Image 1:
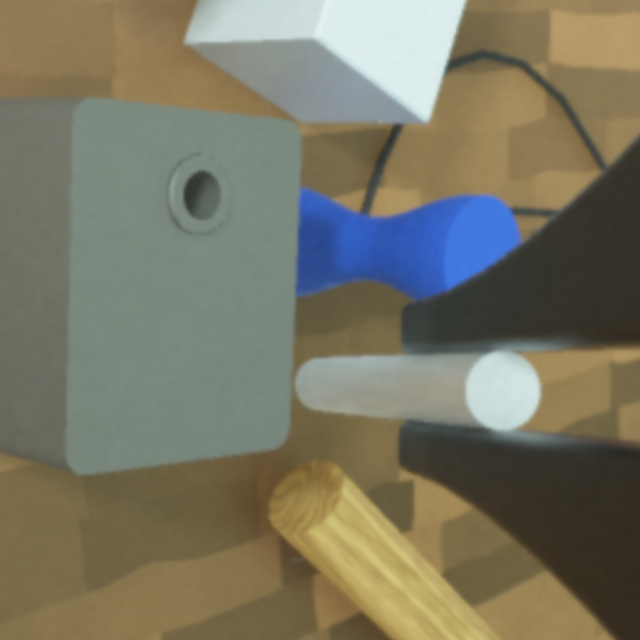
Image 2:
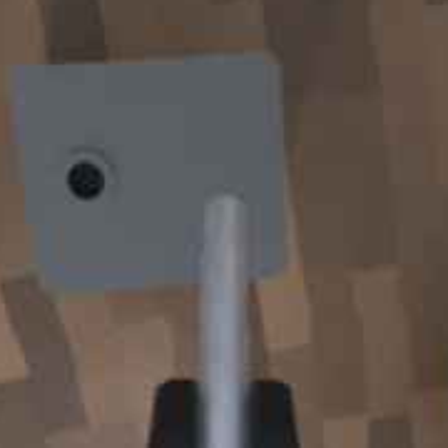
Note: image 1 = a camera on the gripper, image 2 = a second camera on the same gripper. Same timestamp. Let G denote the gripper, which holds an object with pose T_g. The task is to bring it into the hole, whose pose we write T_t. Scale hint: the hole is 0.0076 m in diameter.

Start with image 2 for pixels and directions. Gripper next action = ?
Tilt the object's back end 6° right and 32° toward the top of the picture, pivoting on its tip. Shift the object 25.3 mm left and 3.8 mm toward the top of the picture. Then slide it straight in.
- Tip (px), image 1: (320, 384)
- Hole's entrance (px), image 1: (202, 195)
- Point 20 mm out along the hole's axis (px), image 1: (294, 201)
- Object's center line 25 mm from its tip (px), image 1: (370, 386)
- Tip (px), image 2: (224, 213)
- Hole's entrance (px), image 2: (85, 181)
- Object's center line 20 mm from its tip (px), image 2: (224, 293)
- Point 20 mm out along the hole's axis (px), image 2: (79, 187)
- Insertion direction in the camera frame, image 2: [-0.12, -0.35, 0.93]
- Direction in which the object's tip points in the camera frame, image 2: [0.00, -0.80, 0.60]
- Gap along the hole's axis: 32.1 mm
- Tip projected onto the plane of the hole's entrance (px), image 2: (208, 198)
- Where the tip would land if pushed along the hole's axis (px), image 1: (170, 358)
